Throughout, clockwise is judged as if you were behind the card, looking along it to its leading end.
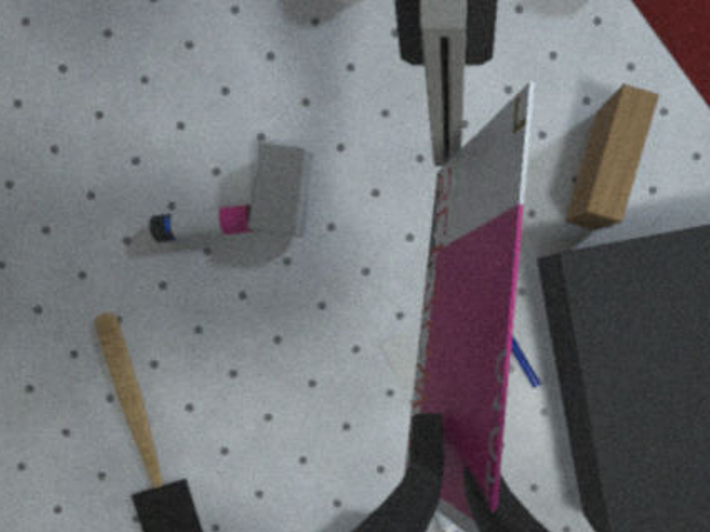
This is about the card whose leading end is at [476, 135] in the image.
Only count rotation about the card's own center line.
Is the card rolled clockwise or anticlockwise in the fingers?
clockwise
